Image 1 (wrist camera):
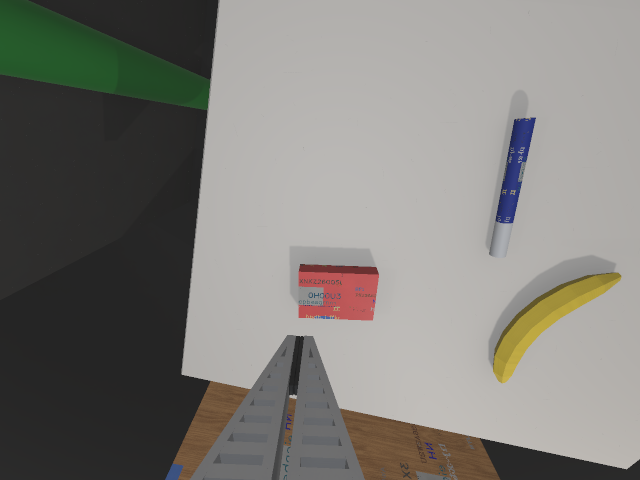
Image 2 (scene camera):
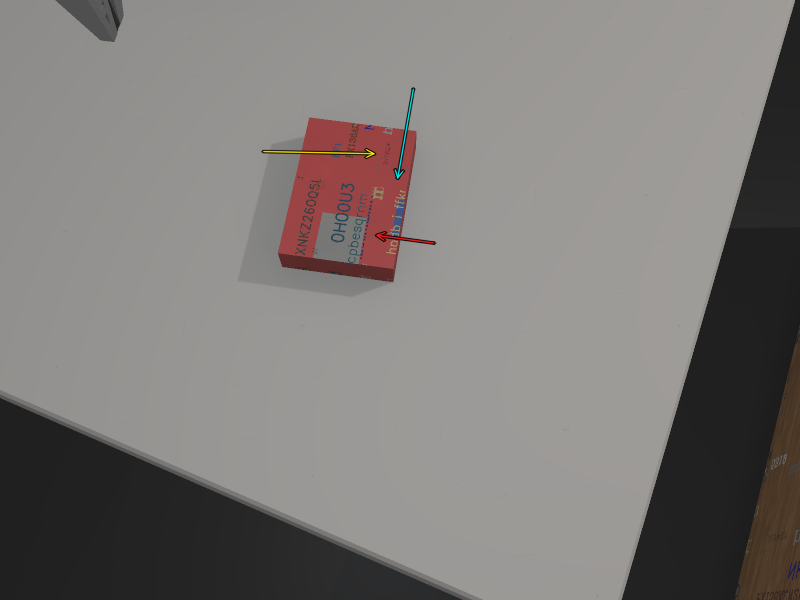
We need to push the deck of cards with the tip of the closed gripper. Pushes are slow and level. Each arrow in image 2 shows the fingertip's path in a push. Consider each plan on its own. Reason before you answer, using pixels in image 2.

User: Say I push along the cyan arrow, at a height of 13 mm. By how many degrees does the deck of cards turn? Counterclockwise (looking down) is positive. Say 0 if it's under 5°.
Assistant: Center of mass: (350, 197)
Path: (413, 88) to (397, 178)
Looking along the push, its line passes 26 mm left of the center of mass.
Pushing on the left turns it clockwise.
Answer: -21

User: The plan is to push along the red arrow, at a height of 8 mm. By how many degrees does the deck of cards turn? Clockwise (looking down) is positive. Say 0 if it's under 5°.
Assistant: Center of mass: (350, 197)
Path: (434, 243) to (376, 235)
Looking along the push, its line passes 21 mm left of the center of mass.
Pushing on the left turns it clockwise.
Answer: 9
